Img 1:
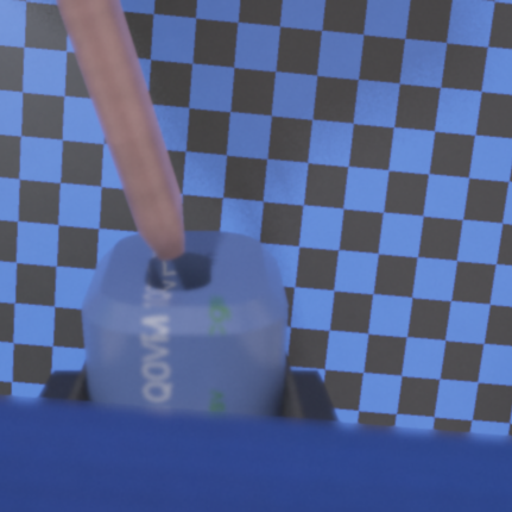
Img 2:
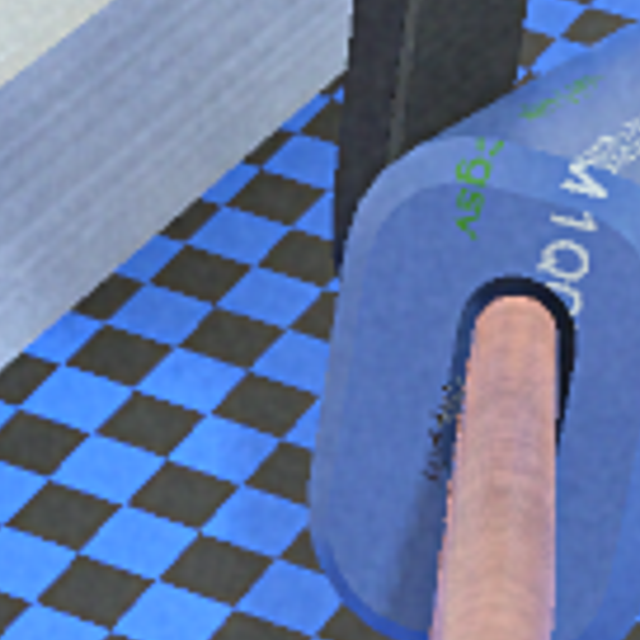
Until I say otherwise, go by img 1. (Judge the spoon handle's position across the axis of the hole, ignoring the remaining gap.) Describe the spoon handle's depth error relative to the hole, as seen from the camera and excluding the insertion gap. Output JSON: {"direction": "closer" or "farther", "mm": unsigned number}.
{"direction": "closer", "mm": 1.8}
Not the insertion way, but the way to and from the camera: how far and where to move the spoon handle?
1.8 mm farther from the camera
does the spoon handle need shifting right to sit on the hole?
yes
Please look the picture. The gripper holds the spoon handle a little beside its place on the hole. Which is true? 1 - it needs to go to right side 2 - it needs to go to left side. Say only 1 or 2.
1
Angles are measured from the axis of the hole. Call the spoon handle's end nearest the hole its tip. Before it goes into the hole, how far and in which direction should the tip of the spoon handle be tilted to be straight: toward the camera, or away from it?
4° toward the camera
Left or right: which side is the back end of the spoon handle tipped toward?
Left
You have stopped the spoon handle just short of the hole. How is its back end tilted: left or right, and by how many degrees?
Left, 17°
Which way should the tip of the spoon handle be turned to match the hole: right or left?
Left
